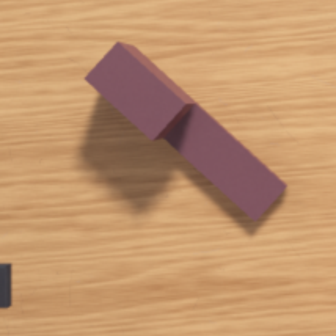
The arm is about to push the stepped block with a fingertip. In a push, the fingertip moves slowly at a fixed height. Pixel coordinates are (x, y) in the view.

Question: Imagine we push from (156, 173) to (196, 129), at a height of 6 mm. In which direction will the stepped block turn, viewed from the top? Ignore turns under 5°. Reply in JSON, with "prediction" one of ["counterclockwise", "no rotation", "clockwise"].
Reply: {"prediction": "counterclockwise"}
